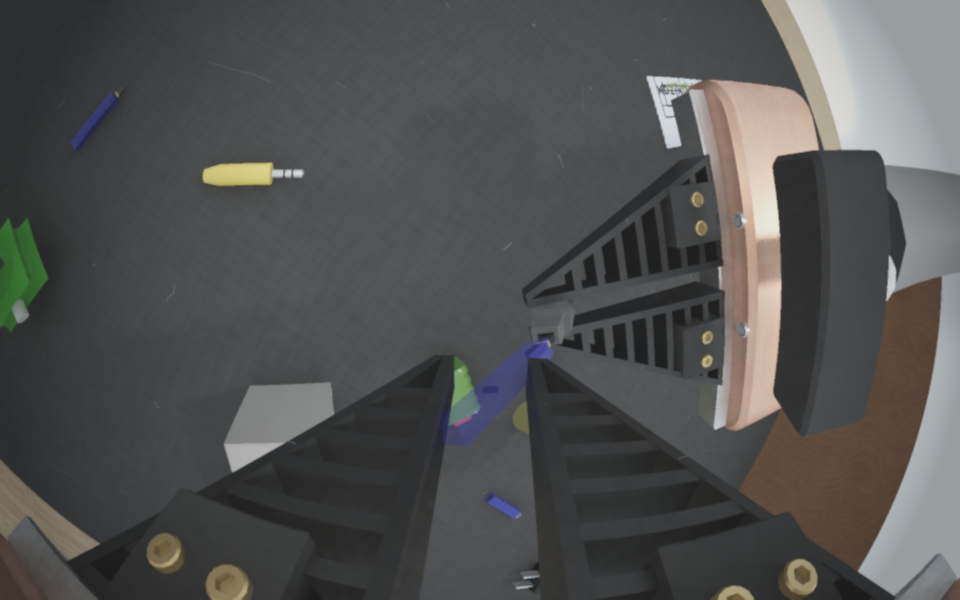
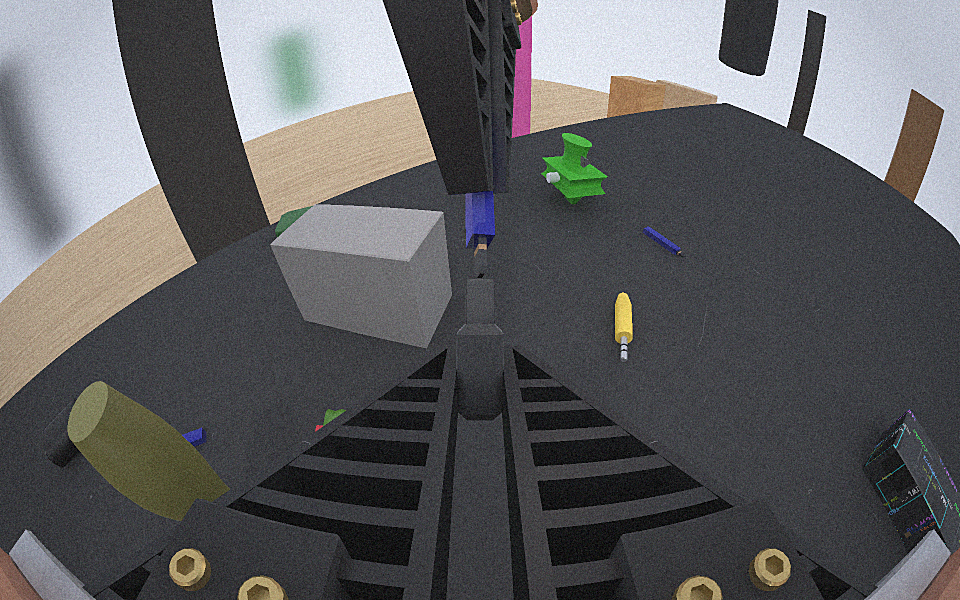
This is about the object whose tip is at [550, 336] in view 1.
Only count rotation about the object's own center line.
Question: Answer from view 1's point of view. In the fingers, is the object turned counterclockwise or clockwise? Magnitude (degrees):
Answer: 29.6° counterclockwise

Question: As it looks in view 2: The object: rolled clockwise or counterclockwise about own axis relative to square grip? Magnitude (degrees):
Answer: 29.6° clockwise

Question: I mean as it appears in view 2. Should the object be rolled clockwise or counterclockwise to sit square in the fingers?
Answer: Counterclockwise

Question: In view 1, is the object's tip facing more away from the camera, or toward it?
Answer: Away
